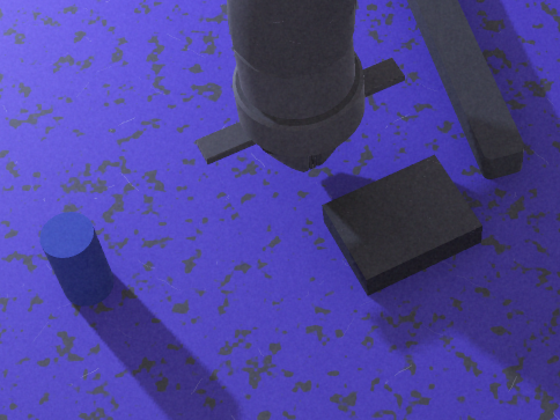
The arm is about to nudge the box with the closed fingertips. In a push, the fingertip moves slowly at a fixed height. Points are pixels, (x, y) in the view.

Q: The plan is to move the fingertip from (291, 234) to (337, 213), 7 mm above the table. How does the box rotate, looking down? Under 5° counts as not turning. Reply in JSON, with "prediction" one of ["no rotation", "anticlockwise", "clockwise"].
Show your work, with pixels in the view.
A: In the view, it goes mostly right.
The center of mass is at (401, 223).
The push's line passes above the center of mass.
Pushing right, above the center of mass, turns it clockwise.
Answer: {"prediction": "clockwise"}
